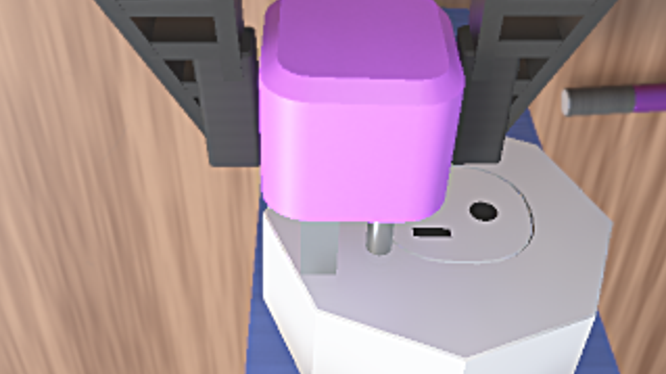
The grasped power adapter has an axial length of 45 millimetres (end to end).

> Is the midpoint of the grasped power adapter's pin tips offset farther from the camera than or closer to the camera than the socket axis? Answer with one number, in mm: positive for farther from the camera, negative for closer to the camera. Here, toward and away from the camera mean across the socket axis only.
-16
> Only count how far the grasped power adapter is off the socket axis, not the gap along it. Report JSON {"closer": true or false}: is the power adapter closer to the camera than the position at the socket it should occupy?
{"closer": true}
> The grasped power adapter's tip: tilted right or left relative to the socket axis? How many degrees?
0 degrees
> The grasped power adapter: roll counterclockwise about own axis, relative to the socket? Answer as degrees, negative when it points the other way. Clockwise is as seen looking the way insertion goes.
0
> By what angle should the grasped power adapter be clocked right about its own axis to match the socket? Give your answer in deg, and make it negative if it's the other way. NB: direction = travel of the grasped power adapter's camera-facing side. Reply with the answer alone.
0
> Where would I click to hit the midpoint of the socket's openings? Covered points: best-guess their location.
(454, 210)
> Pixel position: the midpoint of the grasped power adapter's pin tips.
(346, 247)
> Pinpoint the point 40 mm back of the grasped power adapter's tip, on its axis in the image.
(359, 59)
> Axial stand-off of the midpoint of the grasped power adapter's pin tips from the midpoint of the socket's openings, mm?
2 mm
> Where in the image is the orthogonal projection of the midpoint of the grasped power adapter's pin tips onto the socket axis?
(455, 204)
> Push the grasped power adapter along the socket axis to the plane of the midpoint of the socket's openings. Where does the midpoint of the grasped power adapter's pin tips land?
(345, 254)
